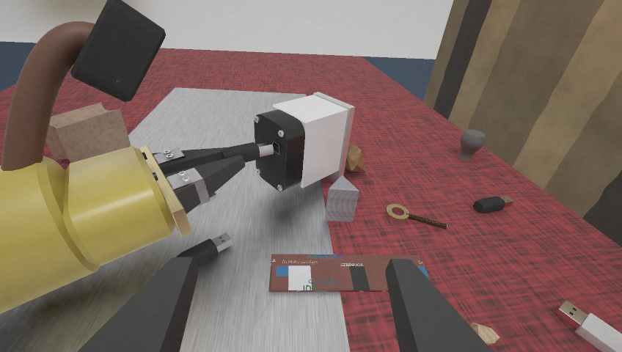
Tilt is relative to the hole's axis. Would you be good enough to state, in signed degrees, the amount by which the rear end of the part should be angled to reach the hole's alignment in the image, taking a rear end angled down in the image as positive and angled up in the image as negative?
+7°
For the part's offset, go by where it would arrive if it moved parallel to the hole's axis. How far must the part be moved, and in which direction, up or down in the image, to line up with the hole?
1 mm down
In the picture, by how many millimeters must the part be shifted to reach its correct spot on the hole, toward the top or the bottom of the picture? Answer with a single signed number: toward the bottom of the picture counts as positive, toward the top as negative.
+1 mm
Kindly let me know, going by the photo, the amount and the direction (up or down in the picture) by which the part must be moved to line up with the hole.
Down, 1 mm
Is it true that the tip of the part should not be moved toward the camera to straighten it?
Yes
